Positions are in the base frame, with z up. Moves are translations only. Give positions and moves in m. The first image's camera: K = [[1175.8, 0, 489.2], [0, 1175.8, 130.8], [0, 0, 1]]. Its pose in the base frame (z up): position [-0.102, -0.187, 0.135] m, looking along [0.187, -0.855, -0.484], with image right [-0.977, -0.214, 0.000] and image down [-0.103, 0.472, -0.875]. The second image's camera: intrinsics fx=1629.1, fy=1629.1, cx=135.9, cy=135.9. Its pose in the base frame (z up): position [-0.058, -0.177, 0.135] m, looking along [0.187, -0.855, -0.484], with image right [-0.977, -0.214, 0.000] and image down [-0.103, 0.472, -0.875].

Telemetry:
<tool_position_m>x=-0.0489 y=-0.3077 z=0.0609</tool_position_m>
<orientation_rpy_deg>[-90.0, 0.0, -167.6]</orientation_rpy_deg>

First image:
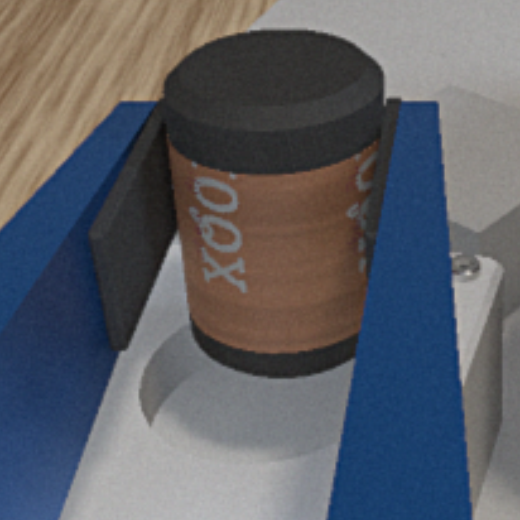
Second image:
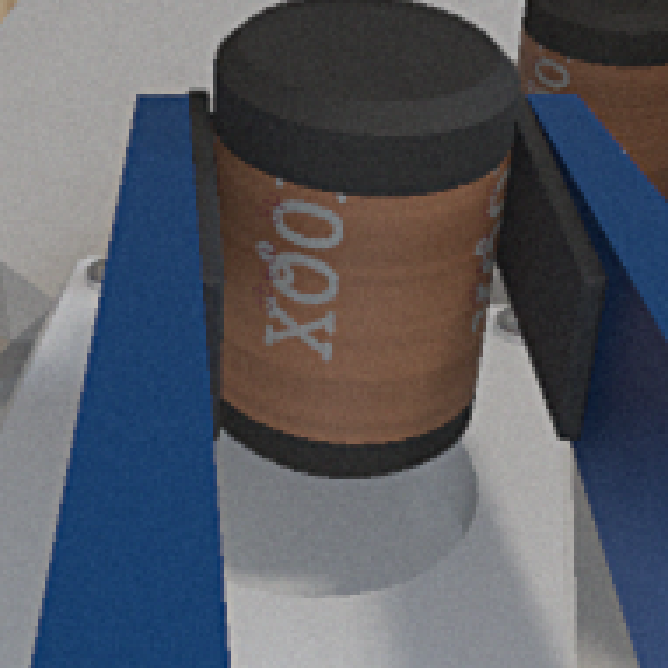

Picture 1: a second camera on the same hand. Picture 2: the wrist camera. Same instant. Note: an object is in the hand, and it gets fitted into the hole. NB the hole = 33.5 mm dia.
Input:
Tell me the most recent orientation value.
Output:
[-90.0, 0.0, -167.6]
